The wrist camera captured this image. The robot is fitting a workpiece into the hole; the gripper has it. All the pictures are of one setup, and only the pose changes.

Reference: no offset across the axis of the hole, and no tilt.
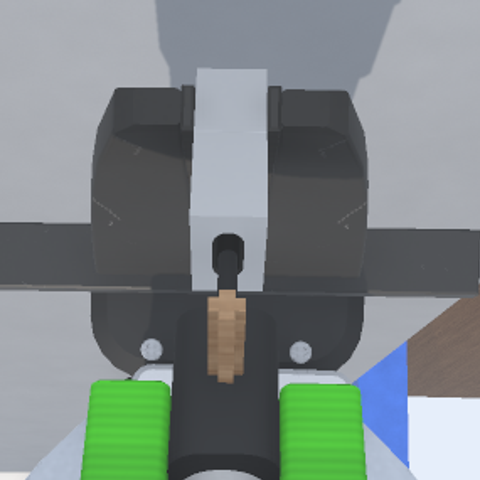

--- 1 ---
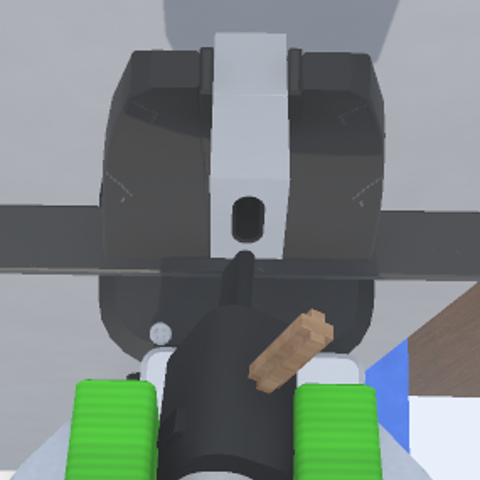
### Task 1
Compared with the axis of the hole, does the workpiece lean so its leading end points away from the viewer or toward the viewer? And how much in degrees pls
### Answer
1° toward

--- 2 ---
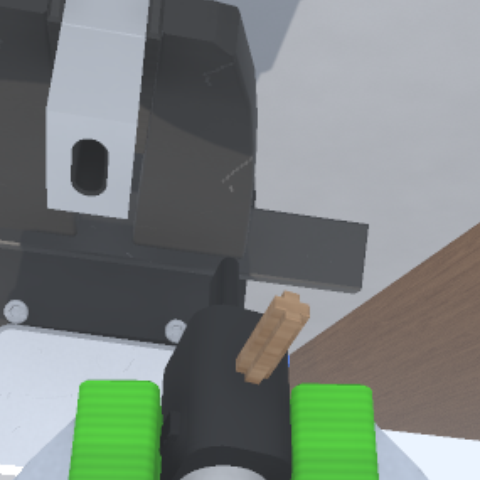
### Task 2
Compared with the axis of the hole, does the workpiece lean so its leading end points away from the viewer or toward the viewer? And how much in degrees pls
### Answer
2° away

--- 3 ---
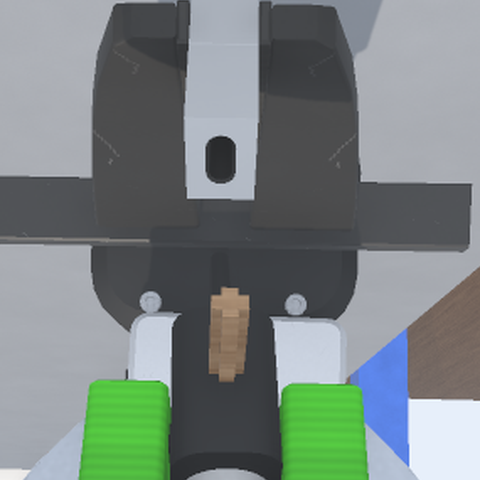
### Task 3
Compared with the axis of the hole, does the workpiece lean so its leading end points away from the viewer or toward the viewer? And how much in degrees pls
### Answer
1° away
